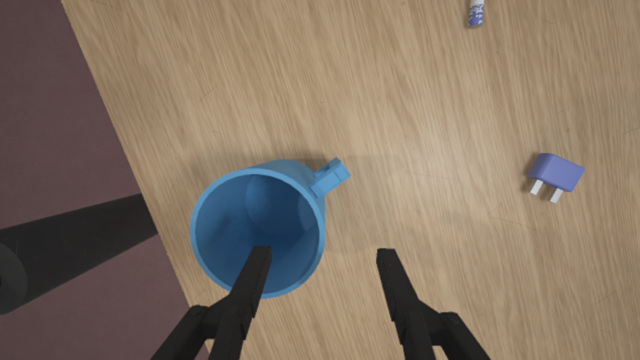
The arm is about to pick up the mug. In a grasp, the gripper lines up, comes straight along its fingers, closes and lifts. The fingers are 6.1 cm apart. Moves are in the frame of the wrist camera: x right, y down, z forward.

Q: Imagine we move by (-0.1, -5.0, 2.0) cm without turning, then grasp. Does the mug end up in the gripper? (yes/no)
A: no

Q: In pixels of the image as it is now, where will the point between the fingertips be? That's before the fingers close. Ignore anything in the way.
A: (321, 168)

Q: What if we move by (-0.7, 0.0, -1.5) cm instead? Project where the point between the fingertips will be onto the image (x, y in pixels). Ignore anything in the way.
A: (311, 262)

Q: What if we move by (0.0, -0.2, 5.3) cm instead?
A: (322, 231)

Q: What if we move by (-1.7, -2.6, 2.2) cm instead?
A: (298, 204)
